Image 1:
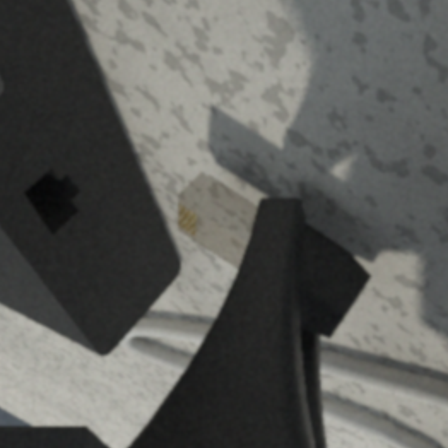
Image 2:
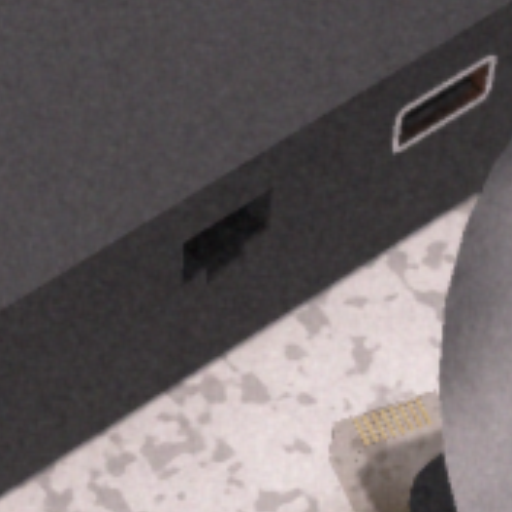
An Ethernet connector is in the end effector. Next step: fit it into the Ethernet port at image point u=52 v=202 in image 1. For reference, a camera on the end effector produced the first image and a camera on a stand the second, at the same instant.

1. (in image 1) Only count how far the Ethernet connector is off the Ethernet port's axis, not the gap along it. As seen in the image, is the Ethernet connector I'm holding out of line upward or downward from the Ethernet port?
upward

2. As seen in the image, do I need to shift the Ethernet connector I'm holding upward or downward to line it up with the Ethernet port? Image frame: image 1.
downward

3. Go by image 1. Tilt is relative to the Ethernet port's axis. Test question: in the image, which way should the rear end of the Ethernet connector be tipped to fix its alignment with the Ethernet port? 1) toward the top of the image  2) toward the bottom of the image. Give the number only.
1

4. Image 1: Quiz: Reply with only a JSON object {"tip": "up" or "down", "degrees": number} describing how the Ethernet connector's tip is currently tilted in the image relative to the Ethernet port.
{"tip": "up", "degrees": 9}

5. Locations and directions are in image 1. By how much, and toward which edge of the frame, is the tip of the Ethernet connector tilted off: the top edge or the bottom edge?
9° toward the top edge

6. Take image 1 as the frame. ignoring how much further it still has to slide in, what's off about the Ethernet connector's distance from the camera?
it's too far

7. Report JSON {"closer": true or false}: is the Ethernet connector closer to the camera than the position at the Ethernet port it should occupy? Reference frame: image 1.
{"closer": false}

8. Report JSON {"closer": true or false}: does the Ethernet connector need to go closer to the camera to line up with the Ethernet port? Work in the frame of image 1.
{"closer": true}

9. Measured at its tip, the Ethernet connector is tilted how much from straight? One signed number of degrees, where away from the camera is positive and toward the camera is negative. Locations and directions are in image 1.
-15°

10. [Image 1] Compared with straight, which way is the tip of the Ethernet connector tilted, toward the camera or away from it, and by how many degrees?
Toward the camera, 15°

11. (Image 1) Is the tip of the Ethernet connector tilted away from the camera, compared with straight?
No
